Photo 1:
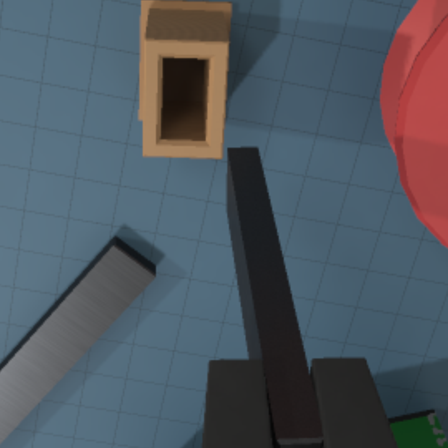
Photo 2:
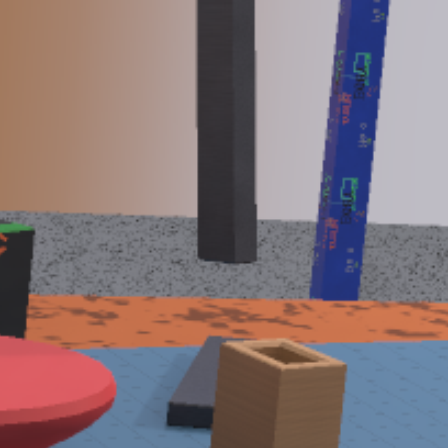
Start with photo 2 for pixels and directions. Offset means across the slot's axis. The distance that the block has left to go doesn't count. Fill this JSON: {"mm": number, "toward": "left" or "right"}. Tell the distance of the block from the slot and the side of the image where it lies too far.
{"mm": 15.0, "toward": "left"}

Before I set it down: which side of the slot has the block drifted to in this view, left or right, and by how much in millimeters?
Left, 15.0 millimeters

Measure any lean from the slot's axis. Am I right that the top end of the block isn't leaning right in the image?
Yes

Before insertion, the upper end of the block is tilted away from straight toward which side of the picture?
Left

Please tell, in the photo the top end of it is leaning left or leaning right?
left

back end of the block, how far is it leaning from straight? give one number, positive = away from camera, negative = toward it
+5°
